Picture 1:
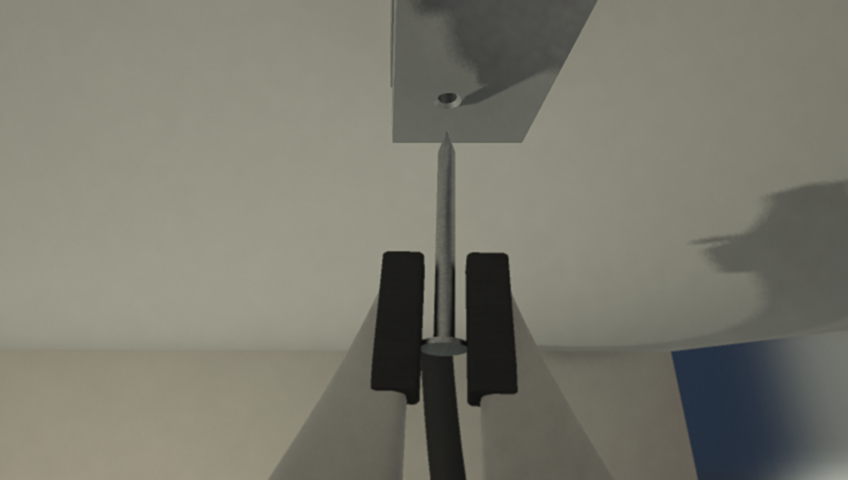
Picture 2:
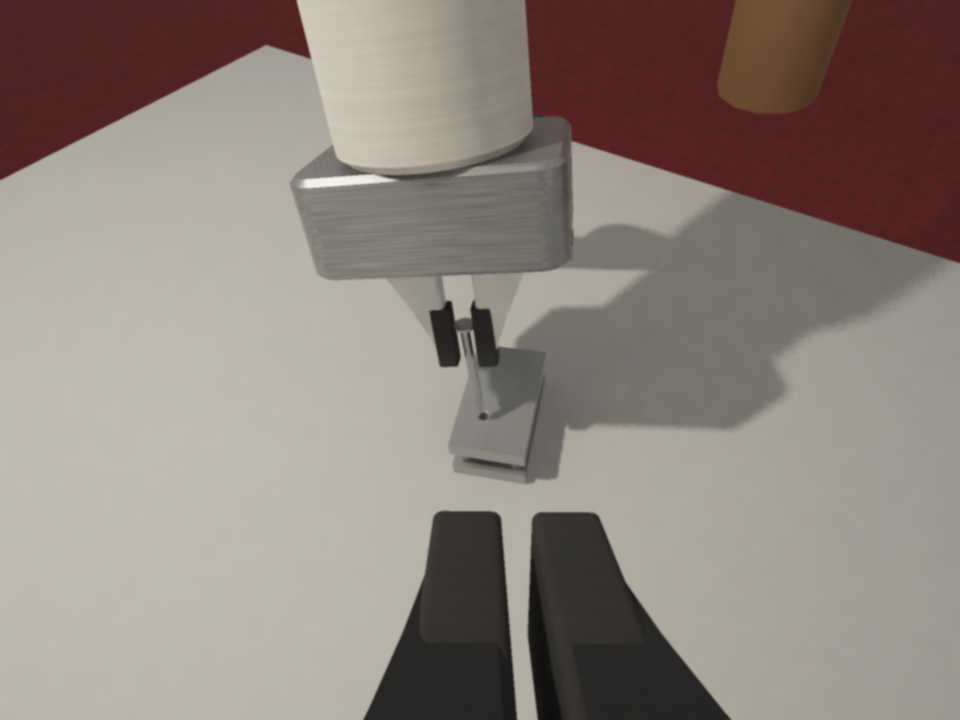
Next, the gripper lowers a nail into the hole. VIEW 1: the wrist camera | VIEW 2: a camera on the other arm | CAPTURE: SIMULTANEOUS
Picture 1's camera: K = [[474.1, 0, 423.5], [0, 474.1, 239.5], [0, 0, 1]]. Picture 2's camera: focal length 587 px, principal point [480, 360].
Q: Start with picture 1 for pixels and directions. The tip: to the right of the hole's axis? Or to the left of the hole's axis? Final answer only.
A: left
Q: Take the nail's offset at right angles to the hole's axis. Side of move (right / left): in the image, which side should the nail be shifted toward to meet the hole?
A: Right
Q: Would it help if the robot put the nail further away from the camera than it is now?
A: No
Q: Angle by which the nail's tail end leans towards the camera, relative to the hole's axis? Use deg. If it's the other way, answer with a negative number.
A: 10
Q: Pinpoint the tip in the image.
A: [446, 132]
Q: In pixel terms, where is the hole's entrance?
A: [447, 101]
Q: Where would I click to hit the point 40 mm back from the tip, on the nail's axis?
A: [444, 297]
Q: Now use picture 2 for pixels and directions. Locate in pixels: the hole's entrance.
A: [483, 415]
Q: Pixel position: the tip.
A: [480, 413]
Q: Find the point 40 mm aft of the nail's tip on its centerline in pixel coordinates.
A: [467, 343]
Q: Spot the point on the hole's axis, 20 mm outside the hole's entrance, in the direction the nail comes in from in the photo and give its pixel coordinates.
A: [480, 389]
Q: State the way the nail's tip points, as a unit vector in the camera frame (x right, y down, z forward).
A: [0.13, 0.76, 0.64]
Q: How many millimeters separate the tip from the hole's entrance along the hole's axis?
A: 6.2 mm
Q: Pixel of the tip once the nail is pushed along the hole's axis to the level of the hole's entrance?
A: [481, 420]
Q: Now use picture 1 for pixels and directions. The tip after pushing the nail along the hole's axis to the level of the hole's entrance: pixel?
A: [445, 109]
